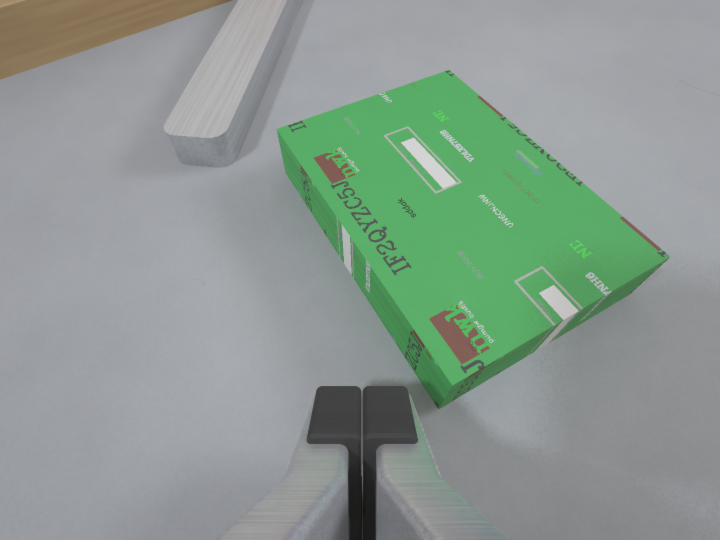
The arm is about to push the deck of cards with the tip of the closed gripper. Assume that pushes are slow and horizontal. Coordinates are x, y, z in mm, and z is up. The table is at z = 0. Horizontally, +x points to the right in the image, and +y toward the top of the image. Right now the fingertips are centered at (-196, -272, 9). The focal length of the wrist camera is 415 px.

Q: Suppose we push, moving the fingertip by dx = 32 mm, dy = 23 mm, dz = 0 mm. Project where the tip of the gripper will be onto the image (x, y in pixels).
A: (504, 334)

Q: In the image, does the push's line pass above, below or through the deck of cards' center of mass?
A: Below it

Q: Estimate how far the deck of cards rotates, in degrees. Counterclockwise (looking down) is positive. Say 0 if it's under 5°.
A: 25
